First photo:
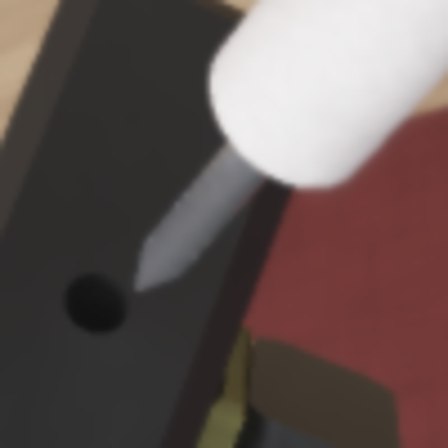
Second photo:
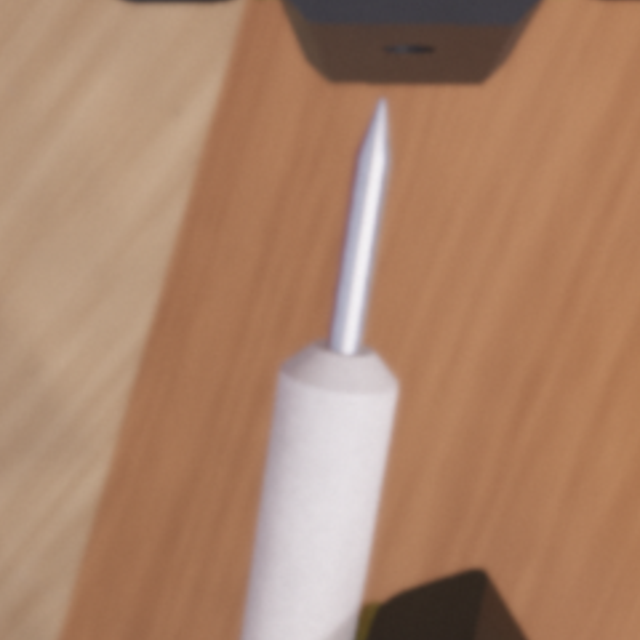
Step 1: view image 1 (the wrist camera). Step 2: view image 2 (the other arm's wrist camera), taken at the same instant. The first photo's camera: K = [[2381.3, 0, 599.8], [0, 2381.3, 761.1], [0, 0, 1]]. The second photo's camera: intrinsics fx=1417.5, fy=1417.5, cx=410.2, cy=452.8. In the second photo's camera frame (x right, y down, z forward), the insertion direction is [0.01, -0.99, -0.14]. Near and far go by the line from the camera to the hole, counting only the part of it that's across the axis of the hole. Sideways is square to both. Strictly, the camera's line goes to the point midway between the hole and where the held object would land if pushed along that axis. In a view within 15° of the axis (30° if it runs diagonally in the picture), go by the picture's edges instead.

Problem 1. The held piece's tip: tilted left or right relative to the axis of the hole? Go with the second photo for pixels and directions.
Right
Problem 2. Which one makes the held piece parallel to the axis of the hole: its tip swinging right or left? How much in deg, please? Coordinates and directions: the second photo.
Left, 9 degrees
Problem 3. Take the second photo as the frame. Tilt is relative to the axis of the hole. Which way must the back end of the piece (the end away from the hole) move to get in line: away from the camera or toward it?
Toward it
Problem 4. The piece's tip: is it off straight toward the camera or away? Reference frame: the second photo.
Toward, by 12°.
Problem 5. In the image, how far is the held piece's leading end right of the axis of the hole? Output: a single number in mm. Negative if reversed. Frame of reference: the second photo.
-1.7
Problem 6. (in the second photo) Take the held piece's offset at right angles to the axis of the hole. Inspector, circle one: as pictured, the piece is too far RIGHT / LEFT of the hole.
Left
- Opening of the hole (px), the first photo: x=96, y=303
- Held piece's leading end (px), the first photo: x=138, y=288
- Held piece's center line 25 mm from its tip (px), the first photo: x=348, y=40
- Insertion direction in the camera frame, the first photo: [-0.35, 0.17, 0.92]
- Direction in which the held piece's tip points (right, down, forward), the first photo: [-0.54, 0.29, 0.79]
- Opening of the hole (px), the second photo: x=409, y=49
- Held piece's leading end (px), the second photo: x=383, y=98
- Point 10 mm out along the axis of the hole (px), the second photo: x=408, y=206
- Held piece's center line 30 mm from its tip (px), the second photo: x=316, y=519
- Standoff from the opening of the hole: 3.0 mm
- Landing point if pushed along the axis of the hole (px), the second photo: x=383, y=50
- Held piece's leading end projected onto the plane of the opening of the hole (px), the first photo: x=128, y=308
